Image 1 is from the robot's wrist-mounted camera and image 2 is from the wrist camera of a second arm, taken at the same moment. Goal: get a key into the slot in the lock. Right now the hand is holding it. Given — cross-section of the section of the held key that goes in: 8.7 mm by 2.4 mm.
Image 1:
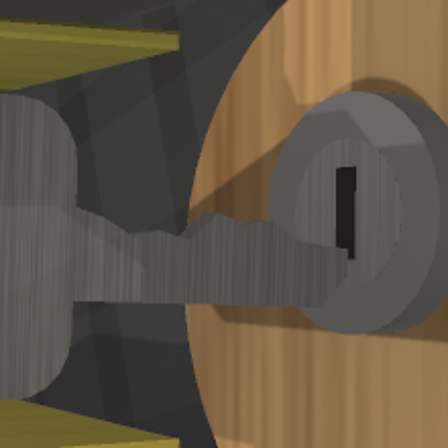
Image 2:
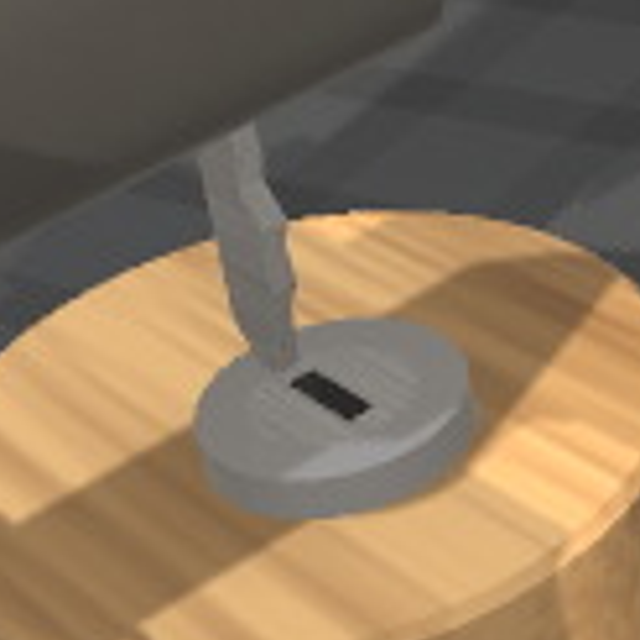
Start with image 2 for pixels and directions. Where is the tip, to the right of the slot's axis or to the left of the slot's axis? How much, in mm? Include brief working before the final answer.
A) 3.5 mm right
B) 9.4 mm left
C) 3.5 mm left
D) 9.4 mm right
Tip at (280, 362), slot at (330, 395)
Gap along the axis ≈ 2.1 mm
Pushed straight in, it lands at (285, 382)
Its miss has a component of 41.0 px left
Scale that way ≈ 11.73 px/mm
Offset = 41.0 / 11.73 = 3.5 mm
=> C
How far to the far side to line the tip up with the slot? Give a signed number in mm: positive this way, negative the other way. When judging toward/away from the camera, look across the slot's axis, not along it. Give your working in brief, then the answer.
Image 2: tip at (280, 362), slot at (330, 395)
Image 1: tip at (338, 262), slot at (345, 213)
Let g be the gap along the axis, d the offset away from image 2's camera, and s the offset to the right in image 2
s ≈ -3.5 mm
In image 2 it looks 3.7 mm out along the axis: 0.84 g + 0.54 d + 0.01 s = 3.7
In image 1 it looks 4.7 mm across the axis (down is positive): 0.89 d - 0.45 s = 4.7
Solving: g = 2.2 mm, d = 3.5 mm
=> -3.5
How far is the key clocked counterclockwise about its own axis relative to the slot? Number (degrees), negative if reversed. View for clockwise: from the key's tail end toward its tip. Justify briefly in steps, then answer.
Across its tip, its midline runs from (268, 368) to (291, 355)
Matched to the slot, that would run from (268, 368) to (291, 355)
So it's rolled about 0°
=> 0
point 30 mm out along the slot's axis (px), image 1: (79, 210)
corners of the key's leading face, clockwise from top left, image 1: (330, 249), (347, 249), (347, 276), (329, 275)
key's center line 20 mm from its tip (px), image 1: (162, 254)
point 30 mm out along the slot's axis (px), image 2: (257, 76)
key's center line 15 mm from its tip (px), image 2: (247, 211)
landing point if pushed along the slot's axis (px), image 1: (355, 262)
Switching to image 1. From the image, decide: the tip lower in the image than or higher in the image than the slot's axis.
lower
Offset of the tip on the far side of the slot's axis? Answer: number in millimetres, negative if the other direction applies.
-1.4
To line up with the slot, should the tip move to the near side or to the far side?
far side
